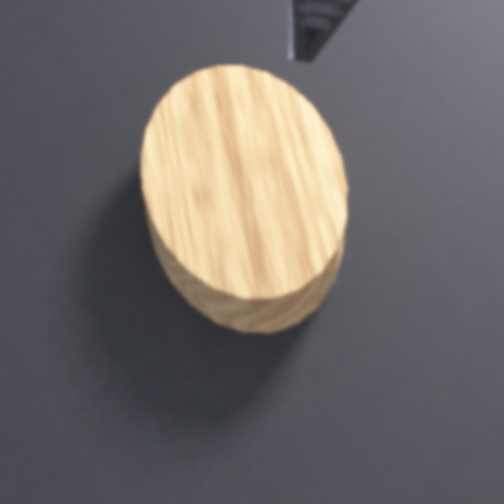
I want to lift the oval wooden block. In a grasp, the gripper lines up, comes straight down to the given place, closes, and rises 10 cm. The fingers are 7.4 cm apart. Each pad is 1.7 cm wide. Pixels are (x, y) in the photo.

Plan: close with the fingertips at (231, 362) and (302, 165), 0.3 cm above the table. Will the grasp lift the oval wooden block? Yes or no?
No
